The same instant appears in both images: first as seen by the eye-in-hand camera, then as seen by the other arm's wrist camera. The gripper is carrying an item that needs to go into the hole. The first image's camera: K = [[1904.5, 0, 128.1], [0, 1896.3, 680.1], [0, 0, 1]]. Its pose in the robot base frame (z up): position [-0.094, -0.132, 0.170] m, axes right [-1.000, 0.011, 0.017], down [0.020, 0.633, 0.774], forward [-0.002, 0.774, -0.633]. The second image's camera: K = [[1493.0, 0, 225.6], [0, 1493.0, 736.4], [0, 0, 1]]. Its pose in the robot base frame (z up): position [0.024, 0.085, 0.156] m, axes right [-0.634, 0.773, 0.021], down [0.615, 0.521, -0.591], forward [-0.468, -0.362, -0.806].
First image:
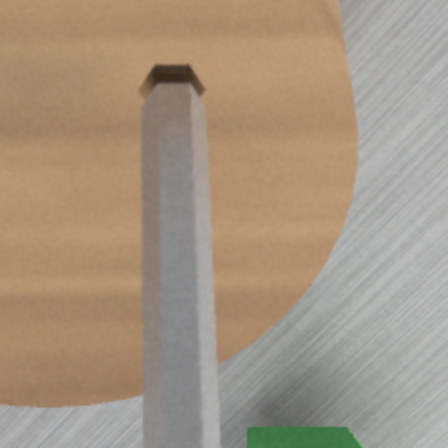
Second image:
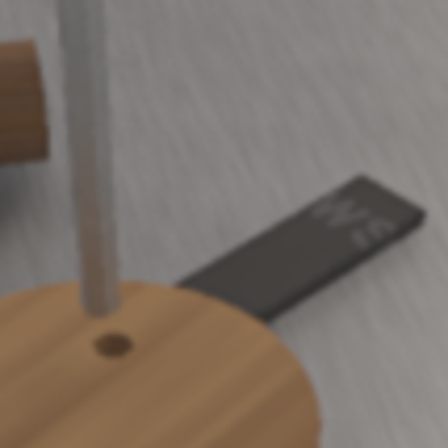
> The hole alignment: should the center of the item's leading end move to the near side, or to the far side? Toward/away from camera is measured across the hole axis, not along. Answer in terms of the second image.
near side
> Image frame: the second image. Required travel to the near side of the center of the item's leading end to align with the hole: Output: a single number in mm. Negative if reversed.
1
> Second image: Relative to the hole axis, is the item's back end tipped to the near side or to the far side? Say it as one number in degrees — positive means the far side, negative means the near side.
-1
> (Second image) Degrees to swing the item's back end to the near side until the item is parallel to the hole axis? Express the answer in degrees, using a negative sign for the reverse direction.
-1
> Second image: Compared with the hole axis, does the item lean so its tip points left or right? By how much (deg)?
1° right
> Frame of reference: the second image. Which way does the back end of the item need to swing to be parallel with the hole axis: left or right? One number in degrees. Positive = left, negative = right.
-1
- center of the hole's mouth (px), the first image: (171, 90)
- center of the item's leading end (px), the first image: (173, 105)
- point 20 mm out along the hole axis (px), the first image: (179, 226)
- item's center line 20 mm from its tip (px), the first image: (176, 248)
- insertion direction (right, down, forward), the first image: [-0.02, -0.77, 0.63]
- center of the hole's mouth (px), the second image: (113, 345)
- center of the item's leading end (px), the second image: (100, 307)
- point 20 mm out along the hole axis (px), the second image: (107, 221)
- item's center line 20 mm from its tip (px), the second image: (92, 180)
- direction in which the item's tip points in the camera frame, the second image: [-0.01, 0.58, 0.82]
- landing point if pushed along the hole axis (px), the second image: (102, 339)
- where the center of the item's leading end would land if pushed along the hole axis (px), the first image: (171, 70)
